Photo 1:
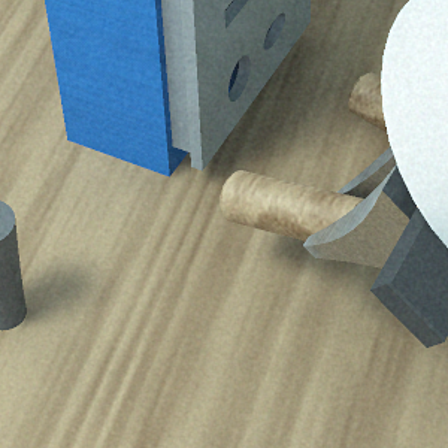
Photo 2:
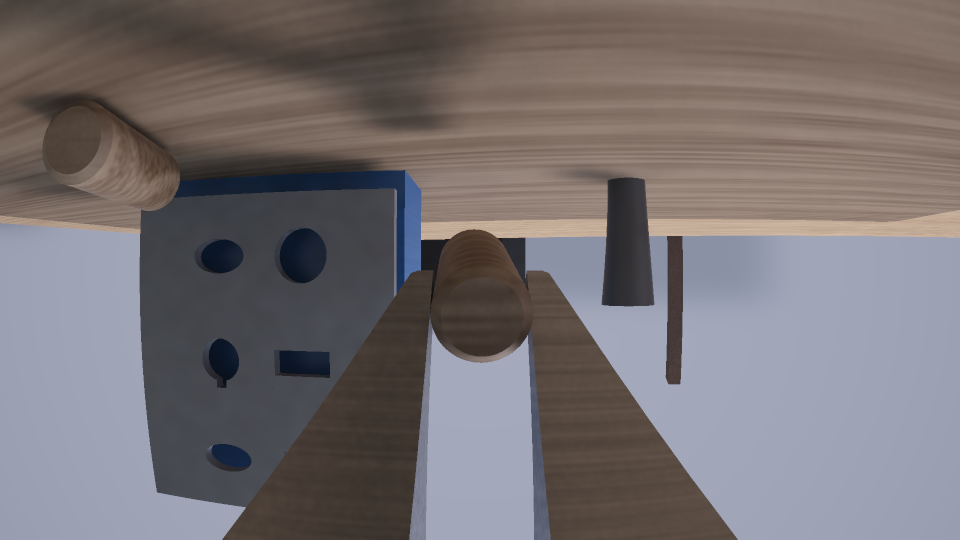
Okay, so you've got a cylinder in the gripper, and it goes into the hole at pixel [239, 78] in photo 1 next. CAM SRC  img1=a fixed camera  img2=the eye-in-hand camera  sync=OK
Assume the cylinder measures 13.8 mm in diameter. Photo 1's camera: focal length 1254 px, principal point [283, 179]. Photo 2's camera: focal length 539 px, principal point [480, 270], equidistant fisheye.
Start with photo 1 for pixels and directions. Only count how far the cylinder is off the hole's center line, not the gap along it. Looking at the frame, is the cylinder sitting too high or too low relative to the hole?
Too low

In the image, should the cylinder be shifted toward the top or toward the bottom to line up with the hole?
Toward the top

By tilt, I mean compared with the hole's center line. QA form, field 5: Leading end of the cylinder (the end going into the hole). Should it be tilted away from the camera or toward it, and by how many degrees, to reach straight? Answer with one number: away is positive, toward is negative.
-11°

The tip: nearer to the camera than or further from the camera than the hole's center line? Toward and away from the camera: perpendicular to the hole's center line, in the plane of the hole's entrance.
nearer

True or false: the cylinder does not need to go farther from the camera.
False
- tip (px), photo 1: [231, 194]
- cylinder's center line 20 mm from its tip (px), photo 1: [297, 211]
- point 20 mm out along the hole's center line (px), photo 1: [302, 99]
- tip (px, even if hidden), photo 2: [473, 262]
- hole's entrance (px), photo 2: [300, 255]
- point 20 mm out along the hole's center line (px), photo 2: [268, 251]
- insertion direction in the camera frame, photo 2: [0.01, 0.01, 1.00]
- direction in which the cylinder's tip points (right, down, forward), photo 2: [-0.04, -0.20, 0.98]
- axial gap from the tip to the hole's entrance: 20 mm
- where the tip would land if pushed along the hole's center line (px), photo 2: [476, 264]
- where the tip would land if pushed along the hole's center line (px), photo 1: [165, 171]

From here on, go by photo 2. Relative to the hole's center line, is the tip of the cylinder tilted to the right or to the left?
left

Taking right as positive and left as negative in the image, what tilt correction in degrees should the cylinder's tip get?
3°
